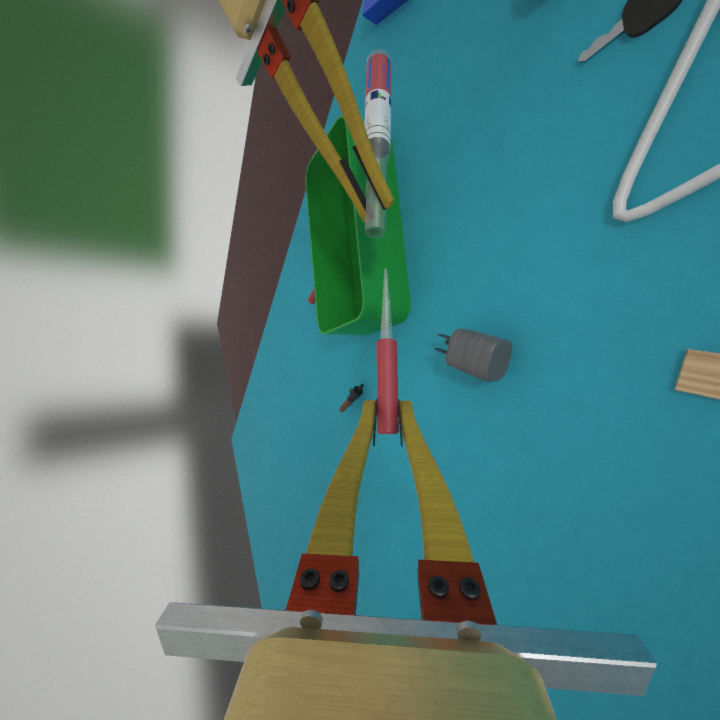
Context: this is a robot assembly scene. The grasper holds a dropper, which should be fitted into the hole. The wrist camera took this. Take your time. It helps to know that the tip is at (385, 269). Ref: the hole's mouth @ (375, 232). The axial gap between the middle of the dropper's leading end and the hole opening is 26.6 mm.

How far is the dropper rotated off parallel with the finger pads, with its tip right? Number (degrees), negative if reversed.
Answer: -1

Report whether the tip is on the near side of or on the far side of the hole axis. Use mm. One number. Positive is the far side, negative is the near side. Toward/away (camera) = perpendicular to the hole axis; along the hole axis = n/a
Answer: 0.7

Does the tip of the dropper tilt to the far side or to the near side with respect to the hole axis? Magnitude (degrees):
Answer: 4° to the far side

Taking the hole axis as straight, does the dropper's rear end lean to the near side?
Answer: yes

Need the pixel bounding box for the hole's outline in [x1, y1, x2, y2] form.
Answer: [368, 228, 381, 236]

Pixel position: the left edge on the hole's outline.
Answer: (368, 232)

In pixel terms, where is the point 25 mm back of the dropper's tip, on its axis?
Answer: (386, 303)

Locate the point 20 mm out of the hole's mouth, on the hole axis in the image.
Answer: (374, 259)

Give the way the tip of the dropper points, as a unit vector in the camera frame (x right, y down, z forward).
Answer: [0.01, -0.97, 0.23]

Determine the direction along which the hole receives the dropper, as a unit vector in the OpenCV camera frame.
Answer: [0.03, -0.99, 0.16]

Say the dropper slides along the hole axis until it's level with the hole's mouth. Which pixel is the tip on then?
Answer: (386, 233)
